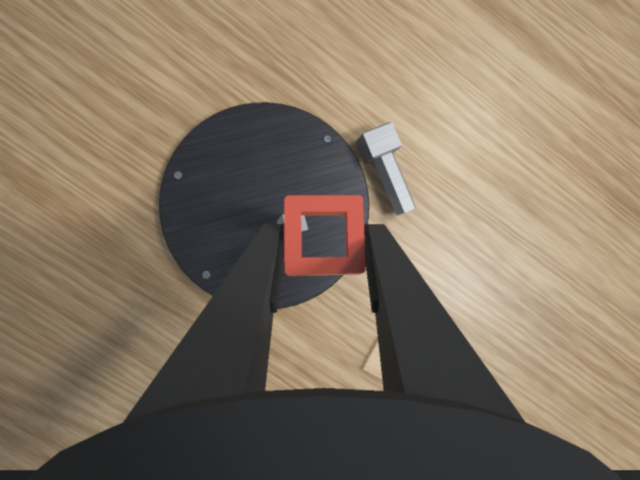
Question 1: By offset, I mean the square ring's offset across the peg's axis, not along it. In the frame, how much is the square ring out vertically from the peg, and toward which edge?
7 mm, toward the bottom edge
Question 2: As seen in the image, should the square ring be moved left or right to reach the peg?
Left
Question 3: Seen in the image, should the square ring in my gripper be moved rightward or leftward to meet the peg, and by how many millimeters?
Leftward, 5 mm
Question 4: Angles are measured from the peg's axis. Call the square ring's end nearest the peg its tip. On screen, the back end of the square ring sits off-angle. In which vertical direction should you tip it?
Down
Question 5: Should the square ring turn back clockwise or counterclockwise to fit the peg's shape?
counterclockwise
